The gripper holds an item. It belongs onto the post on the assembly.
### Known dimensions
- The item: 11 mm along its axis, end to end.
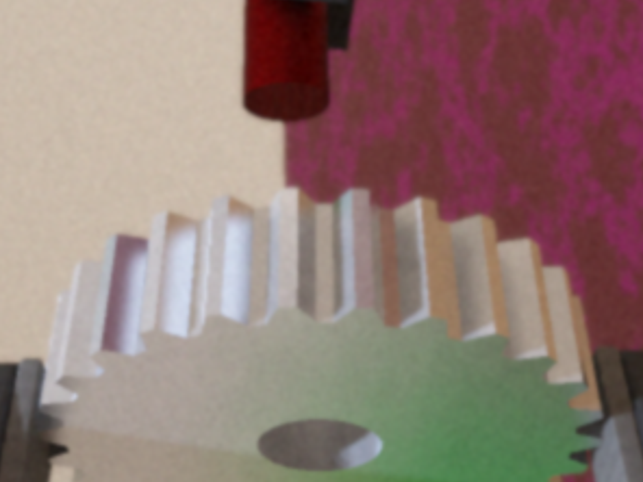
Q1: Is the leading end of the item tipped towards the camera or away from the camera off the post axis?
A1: Away
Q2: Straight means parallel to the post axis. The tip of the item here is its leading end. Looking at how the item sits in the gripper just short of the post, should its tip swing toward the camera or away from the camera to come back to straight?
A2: Its tip should swing 11° toward the camera.
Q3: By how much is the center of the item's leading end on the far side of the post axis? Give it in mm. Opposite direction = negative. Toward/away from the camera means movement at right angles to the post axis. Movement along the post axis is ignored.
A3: -5.8
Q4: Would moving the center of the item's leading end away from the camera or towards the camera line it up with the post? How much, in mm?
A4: Away, 5.8 mm
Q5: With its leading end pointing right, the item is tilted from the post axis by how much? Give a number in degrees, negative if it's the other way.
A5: 1
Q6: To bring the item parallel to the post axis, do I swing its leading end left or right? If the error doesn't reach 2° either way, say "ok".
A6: ok
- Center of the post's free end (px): [286, 103]
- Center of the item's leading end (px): [318, 335]
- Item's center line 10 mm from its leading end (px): [319, 435]
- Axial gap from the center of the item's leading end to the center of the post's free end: 29.0 mm
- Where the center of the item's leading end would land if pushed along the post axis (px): [312, 80]
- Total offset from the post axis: 6.6 mm
